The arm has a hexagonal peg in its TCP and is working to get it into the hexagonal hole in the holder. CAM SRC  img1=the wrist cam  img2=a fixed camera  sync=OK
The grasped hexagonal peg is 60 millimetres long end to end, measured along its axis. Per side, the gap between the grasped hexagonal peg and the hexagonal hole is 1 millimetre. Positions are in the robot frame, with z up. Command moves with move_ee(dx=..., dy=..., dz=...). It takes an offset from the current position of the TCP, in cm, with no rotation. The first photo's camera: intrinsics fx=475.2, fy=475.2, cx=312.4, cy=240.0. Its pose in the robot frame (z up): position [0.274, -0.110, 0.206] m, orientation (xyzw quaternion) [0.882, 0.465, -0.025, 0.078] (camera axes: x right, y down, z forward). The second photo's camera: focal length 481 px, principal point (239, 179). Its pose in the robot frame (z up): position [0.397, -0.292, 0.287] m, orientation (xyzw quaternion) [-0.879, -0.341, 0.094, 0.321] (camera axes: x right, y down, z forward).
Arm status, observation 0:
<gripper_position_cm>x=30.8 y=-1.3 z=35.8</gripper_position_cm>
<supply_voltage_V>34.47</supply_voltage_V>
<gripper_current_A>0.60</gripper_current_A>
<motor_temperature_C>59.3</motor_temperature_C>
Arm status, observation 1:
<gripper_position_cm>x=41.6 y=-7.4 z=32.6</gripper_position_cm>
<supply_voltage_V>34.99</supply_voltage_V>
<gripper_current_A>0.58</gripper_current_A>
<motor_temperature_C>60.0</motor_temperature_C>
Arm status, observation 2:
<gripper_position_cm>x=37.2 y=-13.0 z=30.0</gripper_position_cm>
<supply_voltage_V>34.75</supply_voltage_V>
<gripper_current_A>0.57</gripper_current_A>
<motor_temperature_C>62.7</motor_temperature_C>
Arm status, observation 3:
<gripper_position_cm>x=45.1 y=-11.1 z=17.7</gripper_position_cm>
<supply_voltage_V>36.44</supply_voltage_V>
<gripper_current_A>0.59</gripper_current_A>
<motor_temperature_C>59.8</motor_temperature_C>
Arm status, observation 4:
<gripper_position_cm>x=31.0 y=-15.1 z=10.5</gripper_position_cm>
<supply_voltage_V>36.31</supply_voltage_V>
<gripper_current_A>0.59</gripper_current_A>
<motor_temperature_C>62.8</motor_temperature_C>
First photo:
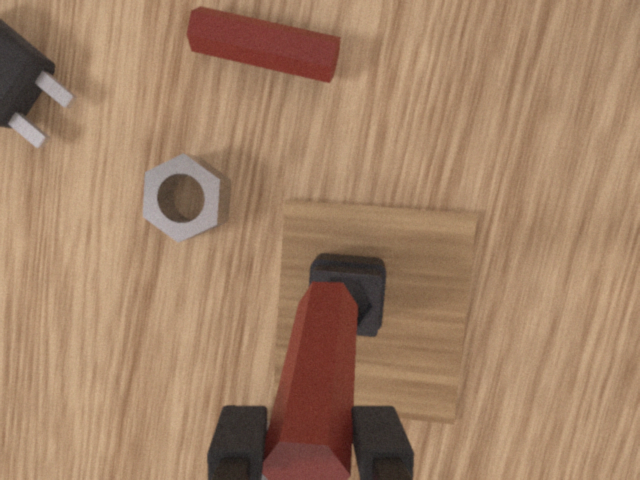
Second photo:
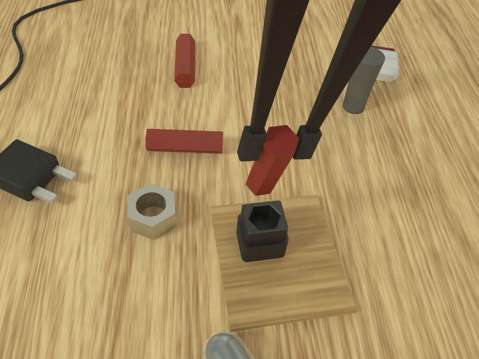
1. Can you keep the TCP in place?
move_ee(dx=0.0, dy=0.0, dz=0.0)
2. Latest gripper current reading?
0.59 A
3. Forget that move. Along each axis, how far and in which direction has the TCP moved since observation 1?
x=-10.6 y=-7.7 z=-22.1
